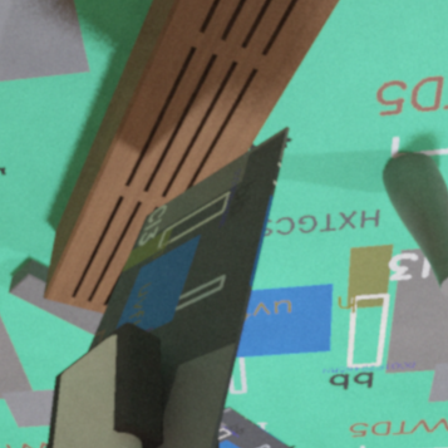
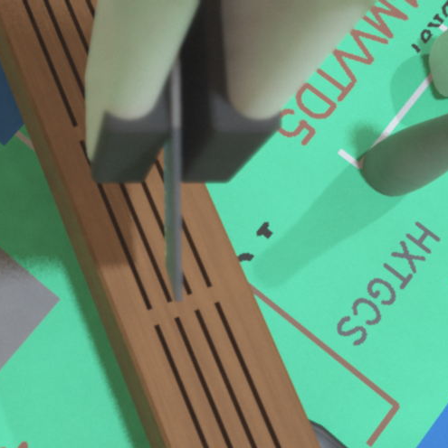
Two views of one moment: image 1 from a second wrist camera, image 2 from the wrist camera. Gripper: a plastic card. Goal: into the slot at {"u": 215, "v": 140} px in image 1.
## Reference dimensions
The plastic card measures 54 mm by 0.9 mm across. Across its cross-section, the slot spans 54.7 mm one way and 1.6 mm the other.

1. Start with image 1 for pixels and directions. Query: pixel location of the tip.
[211, 175]

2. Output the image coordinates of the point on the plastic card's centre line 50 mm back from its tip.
[158, 327]

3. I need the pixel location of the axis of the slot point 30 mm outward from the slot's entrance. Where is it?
[221, 208]

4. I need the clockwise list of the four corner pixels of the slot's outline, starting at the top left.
[252, 70], [257, 71], [184, 201], [179, 200]

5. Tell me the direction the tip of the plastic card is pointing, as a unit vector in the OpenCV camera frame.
[0.28, -0.60, 0.75]

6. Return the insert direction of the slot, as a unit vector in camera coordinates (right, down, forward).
[0.01, -0.61, 0.79]

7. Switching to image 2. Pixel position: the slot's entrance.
[173, 201]

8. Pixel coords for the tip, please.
[165, 161]

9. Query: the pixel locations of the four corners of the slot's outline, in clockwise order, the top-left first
[137, 122], [142, 121], [211, 283], [206, 285]

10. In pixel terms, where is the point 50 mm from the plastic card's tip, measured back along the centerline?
[169, 129]

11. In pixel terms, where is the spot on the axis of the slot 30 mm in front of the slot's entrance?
[199, 171]

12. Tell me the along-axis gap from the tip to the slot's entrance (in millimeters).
26 mm

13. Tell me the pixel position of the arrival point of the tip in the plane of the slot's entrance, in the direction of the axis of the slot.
[147, 188]

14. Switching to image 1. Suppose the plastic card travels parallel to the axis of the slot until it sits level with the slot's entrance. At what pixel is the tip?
[206, 119]

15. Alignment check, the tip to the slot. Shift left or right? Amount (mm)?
Right, 2 mm

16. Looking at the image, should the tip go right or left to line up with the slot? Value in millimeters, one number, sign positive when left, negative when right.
-2

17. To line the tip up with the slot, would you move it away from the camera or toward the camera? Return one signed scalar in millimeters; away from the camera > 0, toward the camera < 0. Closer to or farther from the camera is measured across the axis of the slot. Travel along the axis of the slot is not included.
8

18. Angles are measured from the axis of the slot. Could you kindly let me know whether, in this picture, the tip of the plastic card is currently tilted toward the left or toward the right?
The tip is tilted toward the right.

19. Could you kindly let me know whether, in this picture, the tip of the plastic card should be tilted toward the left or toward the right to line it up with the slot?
The tip should be tilted toward the left.

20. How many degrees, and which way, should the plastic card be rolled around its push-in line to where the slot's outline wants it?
20° counterclockwise.

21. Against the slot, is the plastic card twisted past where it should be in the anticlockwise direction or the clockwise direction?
clockwise

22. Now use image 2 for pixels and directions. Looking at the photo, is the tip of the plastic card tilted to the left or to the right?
To the right.

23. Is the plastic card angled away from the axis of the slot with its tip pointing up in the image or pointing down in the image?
Up
